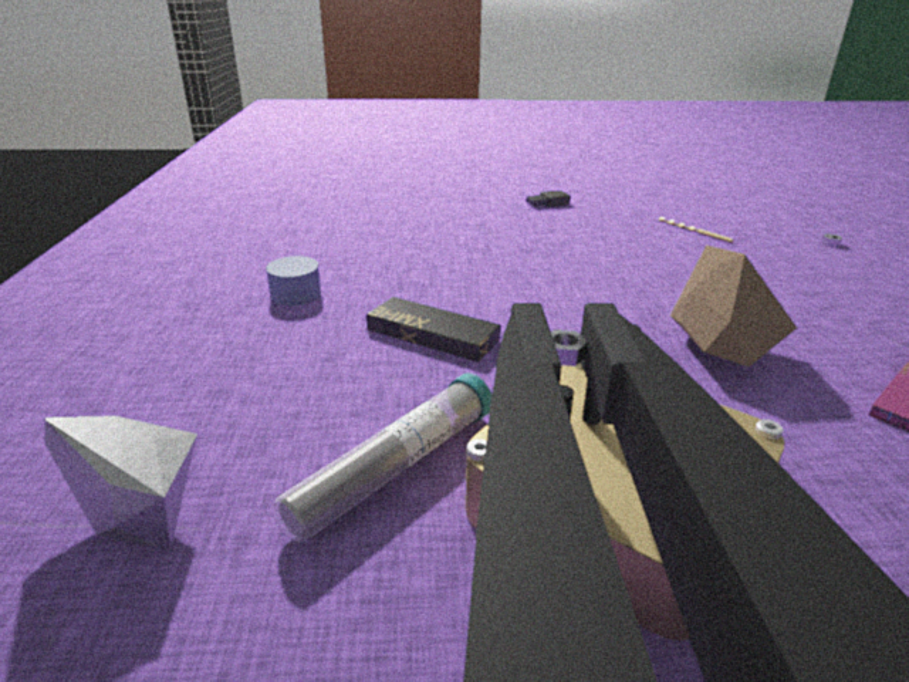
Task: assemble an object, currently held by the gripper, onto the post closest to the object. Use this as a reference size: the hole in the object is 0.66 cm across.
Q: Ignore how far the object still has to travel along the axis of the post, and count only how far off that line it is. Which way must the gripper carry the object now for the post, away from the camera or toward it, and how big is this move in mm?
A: Toward the camera, 3 mm.
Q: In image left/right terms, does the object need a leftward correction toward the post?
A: No
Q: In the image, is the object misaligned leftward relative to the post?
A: Yes
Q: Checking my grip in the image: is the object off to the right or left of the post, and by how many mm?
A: Left, 1 mm
